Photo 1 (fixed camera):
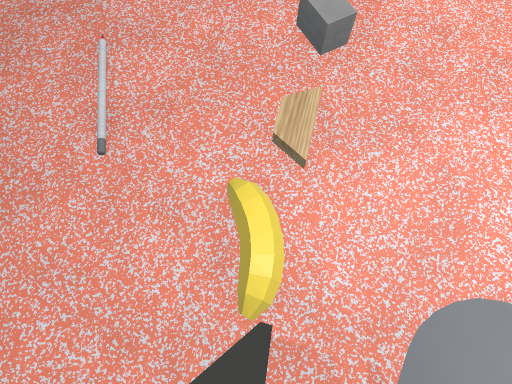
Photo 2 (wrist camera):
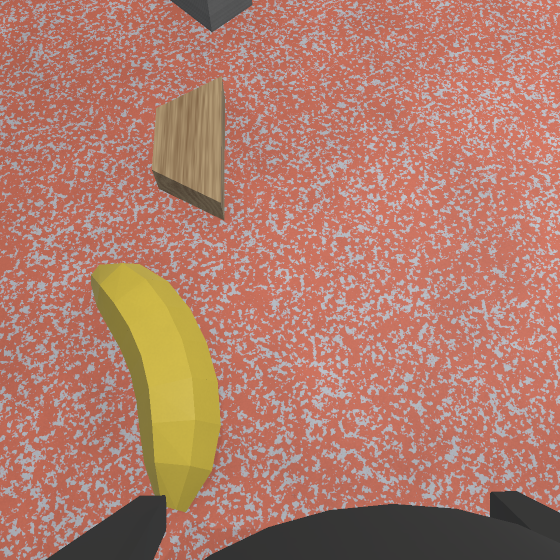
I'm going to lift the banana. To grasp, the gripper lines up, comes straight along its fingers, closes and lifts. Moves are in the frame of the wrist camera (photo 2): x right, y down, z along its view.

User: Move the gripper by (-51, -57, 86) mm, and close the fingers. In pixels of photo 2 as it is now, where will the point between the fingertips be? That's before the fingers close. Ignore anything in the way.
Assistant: (179, 274)

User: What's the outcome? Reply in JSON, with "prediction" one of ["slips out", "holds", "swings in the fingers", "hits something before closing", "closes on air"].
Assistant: {"prediction": "closes on air"}
